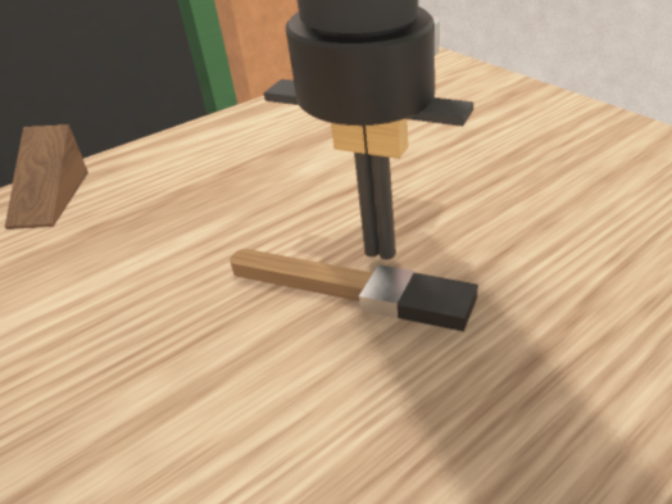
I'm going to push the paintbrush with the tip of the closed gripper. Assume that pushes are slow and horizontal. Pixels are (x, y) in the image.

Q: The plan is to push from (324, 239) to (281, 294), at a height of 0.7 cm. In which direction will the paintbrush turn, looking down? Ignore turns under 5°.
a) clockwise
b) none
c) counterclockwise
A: c
